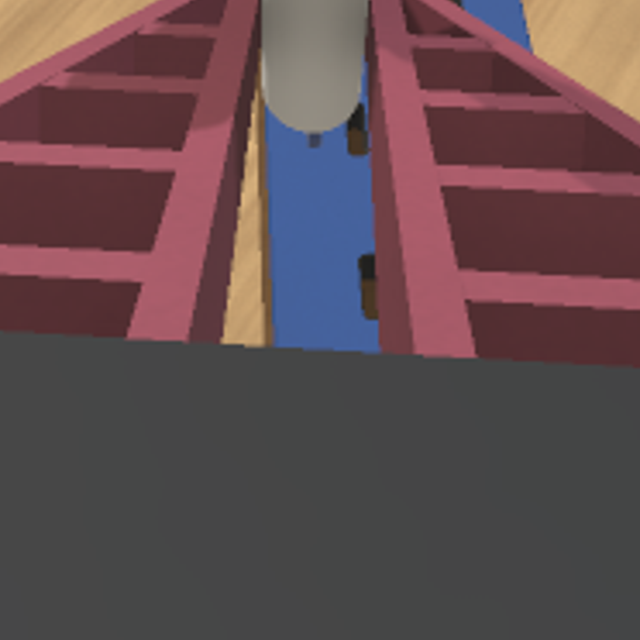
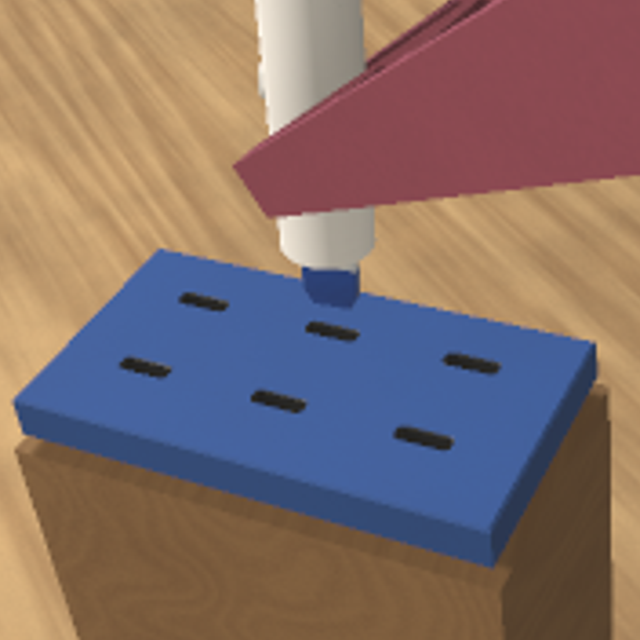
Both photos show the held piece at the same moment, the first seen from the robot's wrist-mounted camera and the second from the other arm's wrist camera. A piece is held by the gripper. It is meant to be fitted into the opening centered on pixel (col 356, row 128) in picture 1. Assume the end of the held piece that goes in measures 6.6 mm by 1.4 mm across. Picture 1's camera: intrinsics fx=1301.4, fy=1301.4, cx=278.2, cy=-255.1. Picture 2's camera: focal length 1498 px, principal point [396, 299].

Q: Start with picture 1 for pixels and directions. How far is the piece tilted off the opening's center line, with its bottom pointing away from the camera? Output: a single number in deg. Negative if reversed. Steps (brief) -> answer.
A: If it were straight, the piece would be seen about 32° from end-on
It's seen about 29° from end-on
Its rear end leans 32 - 29 = 3° towards the camera, so its bottom points away from the camera
Final answer: 3
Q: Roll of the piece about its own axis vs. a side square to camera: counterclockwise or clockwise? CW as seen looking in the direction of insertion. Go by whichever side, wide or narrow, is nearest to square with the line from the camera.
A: Counterclockwise
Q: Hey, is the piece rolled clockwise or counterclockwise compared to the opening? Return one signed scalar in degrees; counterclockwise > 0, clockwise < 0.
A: 6
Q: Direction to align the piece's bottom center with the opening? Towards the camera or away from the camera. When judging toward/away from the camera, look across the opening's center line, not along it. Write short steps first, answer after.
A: Picture 1: bottom at [309, 128], opening at [356, 128]
Picture 2: bottom at [333, 303], opening at [278, 401]
Let g be the gap along the axis, d the offset away from picture 1's camera, and s the offset to the right in picture 1
s ≈ -5.5 mm
In picture 1 it looks -0.2 mm out along the axis: 0.53 g + 0.85 d + 0.03 s = -0.2
In picture 2 it looks 9.6 mm out along the axis: 0.76 g + 0.42 d + 0.49 s = 9.6
Solving: g = 24.7 mm, d = -15.5 mm
Final answer: Away
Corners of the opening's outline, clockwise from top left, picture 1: [345, 103], [362, 102], [368, 154], [350, 155]
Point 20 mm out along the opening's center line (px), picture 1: [359, 35]
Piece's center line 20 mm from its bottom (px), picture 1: [313, 23]
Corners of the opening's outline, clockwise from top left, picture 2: [258, 389], [308, 401], [299, 413], [249, 400]
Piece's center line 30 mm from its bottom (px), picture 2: [313, 67]
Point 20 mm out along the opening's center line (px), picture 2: [255, 277]
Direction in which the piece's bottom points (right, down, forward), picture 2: [0.04, 0.80, 0.61]
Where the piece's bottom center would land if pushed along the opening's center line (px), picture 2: [357, 462]
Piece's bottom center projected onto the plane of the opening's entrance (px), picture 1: [311, 241]
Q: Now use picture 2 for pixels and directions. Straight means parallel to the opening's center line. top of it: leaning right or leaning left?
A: right
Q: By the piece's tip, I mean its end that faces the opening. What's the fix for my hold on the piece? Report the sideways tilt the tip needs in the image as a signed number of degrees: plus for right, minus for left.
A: 3°
